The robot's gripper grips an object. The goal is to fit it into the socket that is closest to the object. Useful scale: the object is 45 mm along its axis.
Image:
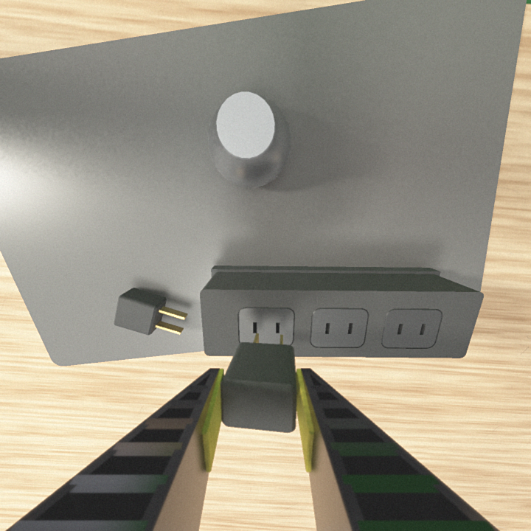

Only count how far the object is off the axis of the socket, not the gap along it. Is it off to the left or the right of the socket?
right
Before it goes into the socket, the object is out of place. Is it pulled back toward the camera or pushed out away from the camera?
Pushed out
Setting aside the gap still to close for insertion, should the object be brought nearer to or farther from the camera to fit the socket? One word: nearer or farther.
nearer
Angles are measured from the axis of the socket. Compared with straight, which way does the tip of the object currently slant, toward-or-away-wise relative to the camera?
Away from the camera
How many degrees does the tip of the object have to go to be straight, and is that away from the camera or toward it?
7°, toward the camera
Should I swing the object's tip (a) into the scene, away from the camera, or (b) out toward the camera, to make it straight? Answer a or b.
b
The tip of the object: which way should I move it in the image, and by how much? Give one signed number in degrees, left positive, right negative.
6°
